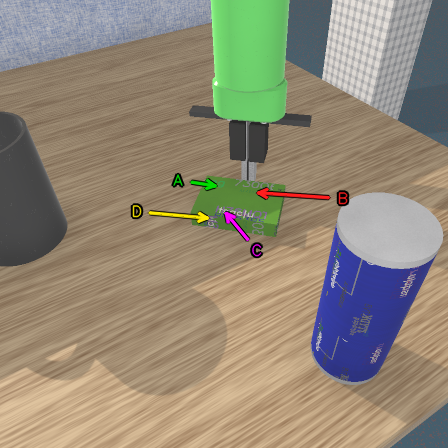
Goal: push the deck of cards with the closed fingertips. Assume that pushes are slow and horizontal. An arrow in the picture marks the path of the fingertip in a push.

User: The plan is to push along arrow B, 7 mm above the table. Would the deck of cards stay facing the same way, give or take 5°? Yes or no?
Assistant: No
